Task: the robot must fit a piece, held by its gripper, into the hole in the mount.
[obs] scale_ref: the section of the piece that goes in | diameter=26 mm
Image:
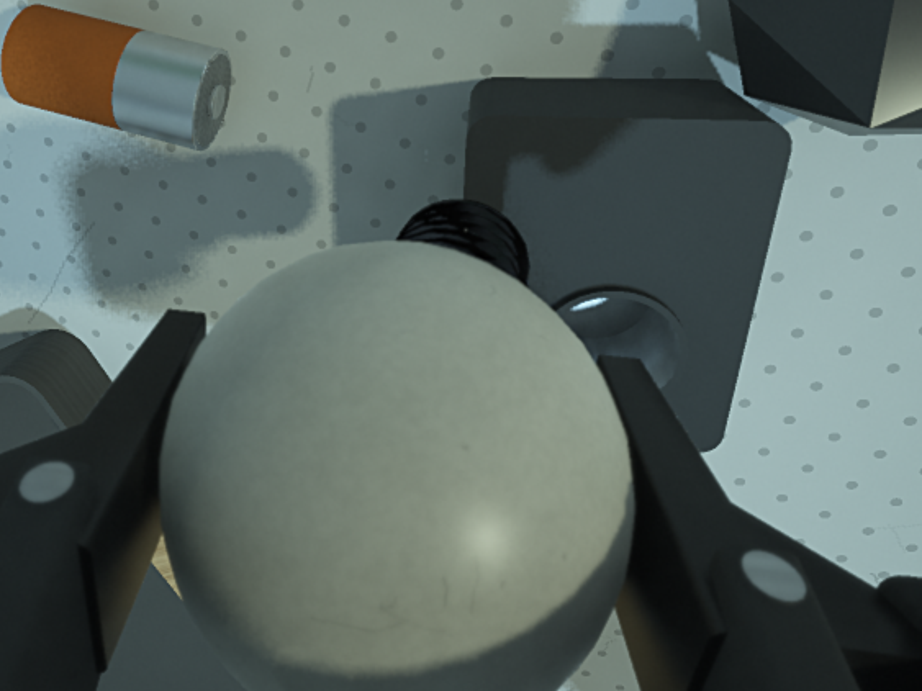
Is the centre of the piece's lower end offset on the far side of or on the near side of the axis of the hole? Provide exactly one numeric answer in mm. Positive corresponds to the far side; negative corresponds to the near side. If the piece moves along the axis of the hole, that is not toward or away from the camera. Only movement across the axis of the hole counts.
-33
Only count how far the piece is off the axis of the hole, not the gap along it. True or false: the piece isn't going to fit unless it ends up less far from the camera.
False
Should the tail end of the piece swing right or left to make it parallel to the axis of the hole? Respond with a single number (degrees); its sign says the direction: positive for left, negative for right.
-6
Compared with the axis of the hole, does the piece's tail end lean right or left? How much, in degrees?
6° left
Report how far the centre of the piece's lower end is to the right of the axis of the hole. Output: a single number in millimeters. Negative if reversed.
-26
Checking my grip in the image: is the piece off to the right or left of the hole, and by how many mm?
Left, 26 mm
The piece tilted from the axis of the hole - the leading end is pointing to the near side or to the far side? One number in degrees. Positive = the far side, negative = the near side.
3
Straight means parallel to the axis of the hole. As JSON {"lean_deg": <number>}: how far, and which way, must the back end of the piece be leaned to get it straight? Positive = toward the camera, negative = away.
{"lean_deg": -3}
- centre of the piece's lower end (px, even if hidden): (461, 257)
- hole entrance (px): (610, 352)
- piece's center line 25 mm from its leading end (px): (438, 323)
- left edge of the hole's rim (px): (544, 356)
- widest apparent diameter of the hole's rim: 136 px
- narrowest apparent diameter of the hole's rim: 106 px
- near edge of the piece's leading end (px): (452, 201)
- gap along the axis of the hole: 13 mm
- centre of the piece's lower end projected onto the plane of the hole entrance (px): (463, 230)
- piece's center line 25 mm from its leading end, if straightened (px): (455, 329)
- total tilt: 7°
